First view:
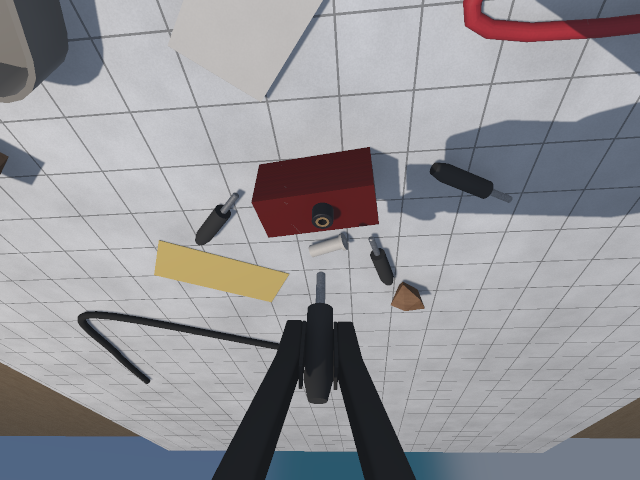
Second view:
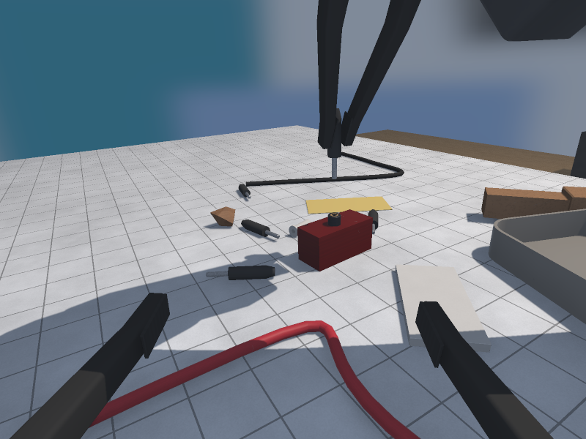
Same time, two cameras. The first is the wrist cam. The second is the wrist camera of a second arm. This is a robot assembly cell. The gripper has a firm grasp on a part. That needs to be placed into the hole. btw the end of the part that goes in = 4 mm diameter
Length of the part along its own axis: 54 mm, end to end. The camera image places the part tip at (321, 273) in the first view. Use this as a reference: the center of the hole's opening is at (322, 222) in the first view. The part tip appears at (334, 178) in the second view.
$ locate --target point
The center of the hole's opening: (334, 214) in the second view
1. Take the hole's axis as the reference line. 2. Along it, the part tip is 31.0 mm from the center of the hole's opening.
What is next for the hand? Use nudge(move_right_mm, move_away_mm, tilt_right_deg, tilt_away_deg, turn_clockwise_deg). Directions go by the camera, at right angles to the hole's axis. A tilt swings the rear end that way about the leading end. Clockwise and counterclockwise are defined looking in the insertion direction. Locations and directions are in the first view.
nudge(0.0, -0.1, 0, 0, 0)
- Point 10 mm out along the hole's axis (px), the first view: (322, 237)
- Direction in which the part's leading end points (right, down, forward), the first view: [0.02, -0.76, 0.65]
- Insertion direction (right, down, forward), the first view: [0.02, -0.76, 0.65]
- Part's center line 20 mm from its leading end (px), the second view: (334, 154)
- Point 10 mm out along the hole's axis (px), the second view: (334, 203)
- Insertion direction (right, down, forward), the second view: [0.04, 0.92, 0.38]
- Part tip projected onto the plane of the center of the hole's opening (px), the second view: (334, 214)
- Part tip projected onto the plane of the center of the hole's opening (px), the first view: (322, 222)
